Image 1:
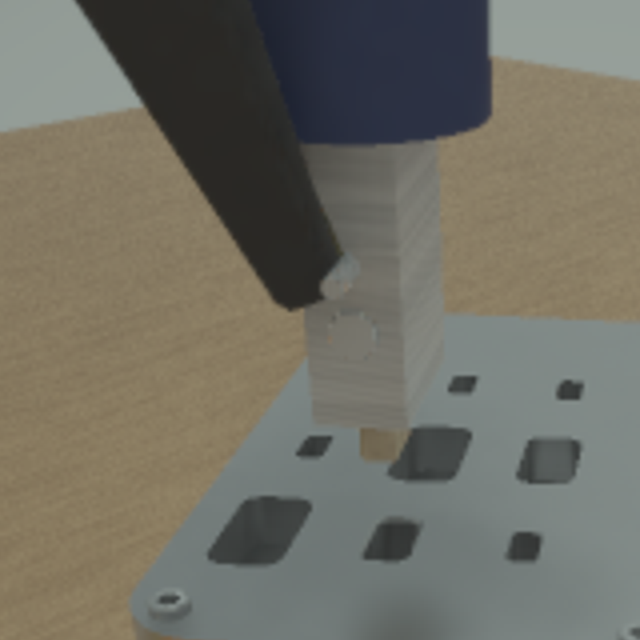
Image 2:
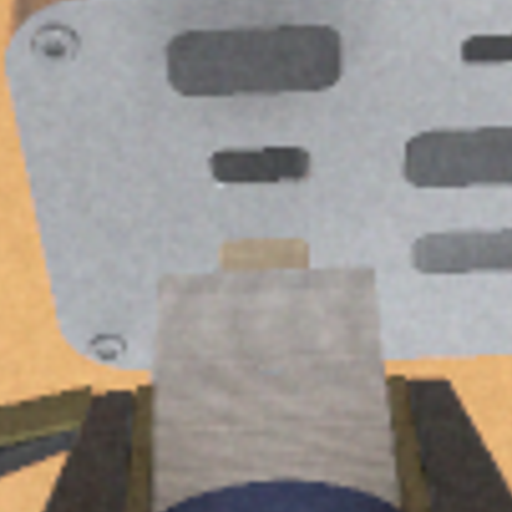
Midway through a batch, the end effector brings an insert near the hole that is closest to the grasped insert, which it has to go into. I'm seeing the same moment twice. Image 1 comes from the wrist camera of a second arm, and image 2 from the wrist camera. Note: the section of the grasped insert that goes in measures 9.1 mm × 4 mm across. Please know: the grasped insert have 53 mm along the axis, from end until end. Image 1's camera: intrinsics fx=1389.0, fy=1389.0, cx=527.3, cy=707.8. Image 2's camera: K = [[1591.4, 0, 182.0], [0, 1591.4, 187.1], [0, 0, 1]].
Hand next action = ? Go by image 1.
It's lined up and straight, so slide it straight in.

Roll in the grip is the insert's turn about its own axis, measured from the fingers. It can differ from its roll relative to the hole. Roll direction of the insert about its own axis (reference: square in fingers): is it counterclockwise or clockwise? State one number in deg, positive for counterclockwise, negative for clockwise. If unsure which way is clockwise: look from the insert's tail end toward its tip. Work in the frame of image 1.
0
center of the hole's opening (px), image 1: (391, 538)
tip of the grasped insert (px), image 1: (386, 446)
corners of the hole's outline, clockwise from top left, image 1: (379, 517), (422, 519), (404, 560), (359, 557)
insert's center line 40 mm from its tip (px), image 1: (362, 57)
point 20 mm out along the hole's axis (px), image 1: (381, 373)
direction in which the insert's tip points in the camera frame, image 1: [0.00, 0.82, 0.57]
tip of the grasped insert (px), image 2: (263, 250)
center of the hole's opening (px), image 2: (259, 168)
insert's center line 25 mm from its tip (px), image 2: (273, 459)
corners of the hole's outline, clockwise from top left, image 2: (210, 153), (307, 148), (308, 182), (212, 187)
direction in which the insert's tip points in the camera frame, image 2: [0.00, -0.74, 0.67]
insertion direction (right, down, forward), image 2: [0.00, -0.74, 0.67]
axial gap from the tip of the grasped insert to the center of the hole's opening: 12 mm
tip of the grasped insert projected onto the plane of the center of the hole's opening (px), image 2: (259, 168)
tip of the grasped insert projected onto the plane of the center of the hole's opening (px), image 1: (391, 538)
